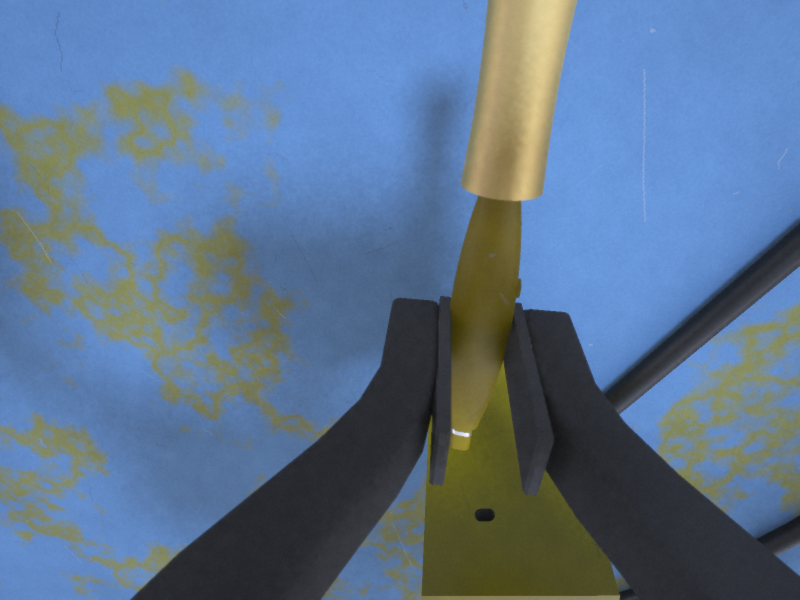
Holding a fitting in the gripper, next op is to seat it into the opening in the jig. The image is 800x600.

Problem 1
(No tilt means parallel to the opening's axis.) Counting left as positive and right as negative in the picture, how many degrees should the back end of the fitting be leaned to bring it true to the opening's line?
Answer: 13°
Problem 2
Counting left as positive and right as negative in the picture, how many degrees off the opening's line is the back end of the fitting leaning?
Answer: -13°
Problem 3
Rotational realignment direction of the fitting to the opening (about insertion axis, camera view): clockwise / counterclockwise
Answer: counterclockwise
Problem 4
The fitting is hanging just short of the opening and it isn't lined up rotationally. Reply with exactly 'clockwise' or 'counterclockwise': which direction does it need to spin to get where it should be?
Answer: counterclockwise
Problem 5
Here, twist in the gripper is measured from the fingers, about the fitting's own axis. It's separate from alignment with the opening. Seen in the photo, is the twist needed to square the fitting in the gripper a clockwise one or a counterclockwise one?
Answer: It's a counterclockwise twist.
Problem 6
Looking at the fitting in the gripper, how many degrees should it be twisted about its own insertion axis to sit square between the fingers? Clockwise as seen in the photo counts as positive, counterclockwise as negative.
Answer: -7°
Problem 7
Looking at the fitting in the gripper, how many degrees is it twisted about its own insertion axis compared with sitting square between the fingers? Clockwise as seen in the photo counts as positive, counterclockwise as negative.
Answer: 7°
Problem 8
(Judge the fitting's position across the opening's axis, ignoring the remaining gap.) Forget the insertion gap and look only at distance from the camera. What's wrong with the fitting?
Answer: Too far from the camera.
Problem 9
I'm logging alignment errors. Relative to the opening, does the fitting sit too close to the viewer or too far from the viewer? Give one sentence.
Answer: It sits too far from the viewer.
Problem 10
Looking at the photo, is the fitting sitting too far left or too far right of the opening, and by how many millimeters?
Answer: Too far left, 2.9 mm
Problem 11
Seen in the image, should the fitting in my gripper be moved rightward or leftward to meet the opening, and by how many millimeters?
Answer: Rightward, 2.9 mm
